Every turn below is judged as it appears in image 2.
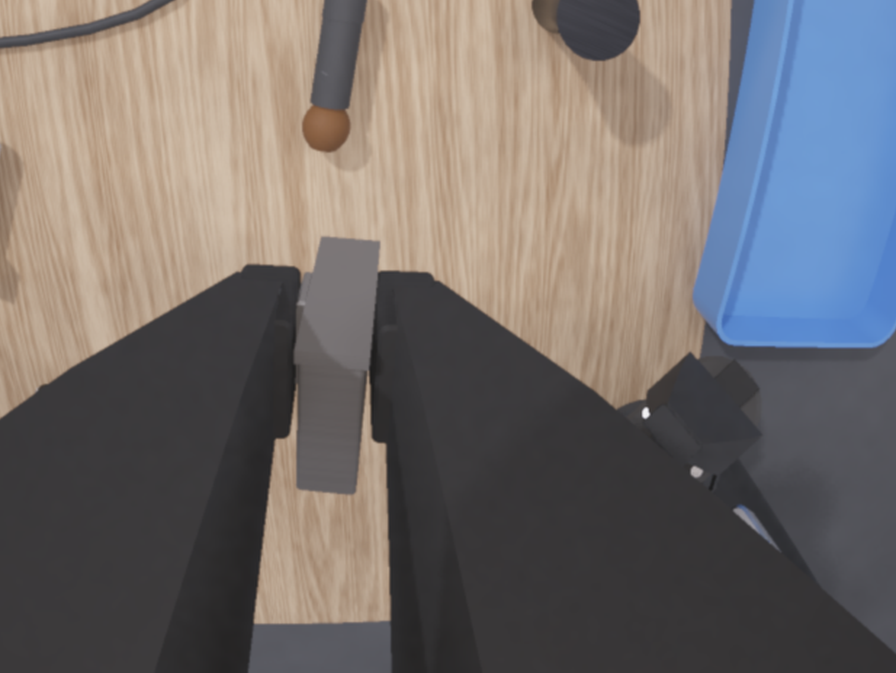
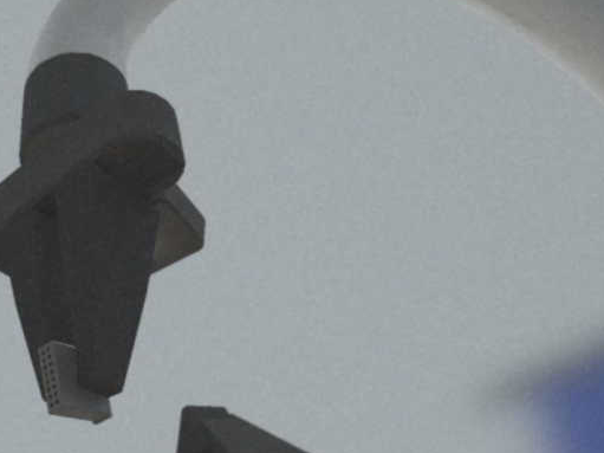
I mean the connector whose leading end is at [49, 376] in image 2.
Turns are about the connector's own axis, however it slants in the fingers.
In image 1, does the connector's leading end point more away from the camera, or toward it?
away
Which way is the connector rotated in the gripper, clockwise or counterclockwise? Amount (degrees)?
counterclockwise, 4°
